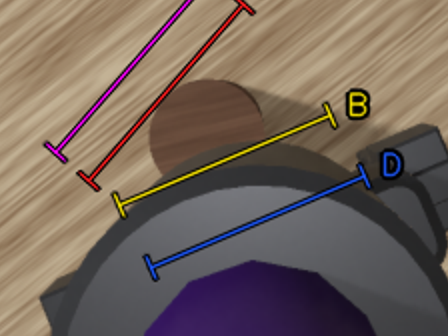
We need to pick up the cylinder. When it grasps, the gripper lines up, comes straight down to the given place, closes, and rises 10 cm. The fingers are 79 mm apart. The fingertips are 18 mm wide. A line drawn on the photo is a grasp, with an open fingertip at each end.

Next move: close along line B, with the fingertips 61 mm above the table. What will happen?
It's held firmly, and lifts cleanly.
